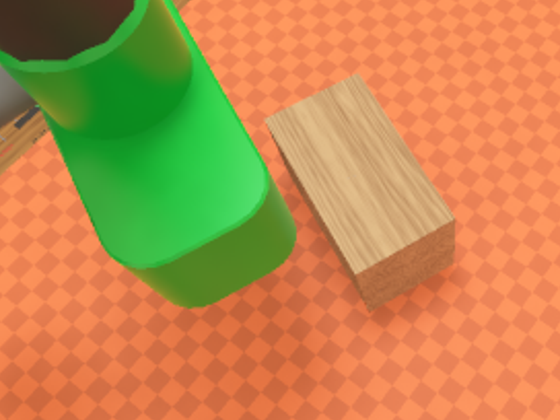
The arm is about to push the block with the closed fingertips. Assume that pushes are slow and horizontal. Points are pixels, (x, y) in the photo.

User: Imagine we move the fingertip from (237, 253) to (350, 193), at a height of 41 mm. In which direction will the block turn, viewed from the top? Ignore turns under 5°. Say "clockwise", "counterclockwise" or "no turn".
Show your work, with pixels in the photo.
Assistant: In the photo, it goes mostly right.
The center of mass is at (364, 195). Projected to the push's height, it's at (361, 185).
The push's line passes through the center of mass.
Pushing right, through the center of mass, slides it with almost no turn.
Answer: no turn
